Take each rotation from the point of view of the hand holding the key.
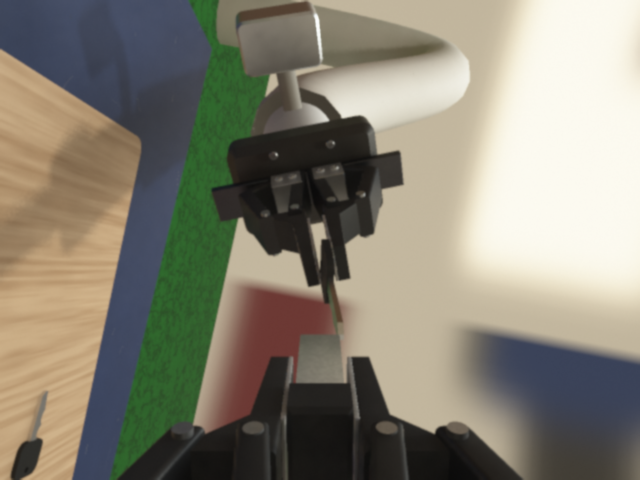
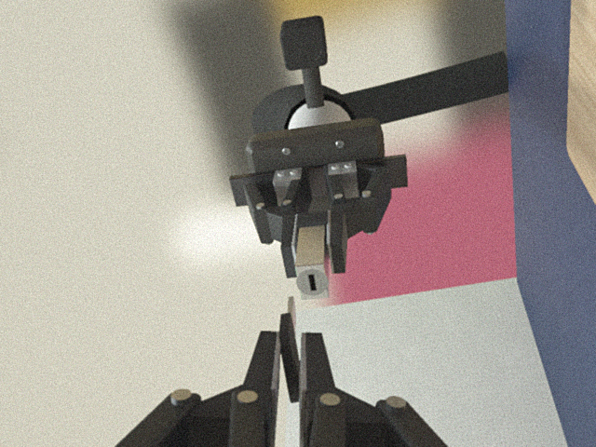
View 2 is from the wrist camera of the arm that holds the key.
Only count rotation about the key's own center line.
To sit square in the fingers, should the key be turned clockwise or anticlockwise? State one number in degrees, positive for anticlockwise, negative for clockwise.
-11.4

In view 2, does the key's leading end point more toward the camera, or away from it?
Away
